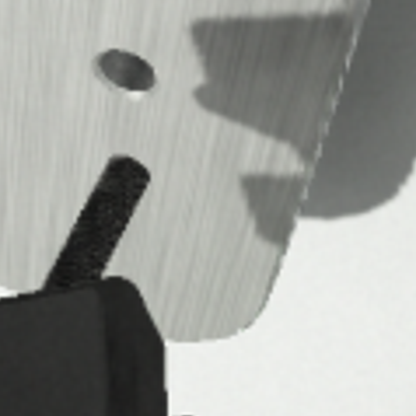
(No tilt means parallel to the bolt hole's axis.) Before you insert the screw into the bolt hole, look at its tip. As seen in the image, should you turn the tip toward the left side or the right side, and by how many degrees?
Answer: The left side, 2 degrees

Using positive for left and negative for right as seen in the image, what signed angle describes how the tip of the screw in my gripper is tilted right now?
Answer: -2°

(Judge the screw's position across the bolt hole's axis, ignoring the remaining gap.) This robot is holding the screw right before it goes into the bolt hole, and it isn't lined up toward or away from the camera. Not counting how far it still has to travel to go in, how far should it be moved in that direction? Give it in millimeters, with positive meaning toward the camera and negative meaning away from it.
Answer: -1 mm

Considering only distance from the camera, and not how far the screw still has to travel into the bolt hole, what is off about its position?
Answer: It is too close to the camera

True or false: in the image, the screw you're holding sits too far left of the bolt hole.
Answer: False

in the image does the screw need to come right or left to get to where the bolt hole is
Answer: left

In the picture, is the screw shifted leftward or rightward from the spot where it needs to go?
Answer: It's shifted rightward.

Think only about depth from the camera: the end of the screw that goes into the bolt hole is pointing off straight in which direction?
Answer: Toward the camera

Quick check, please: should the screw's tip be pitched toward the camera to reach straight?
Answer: No
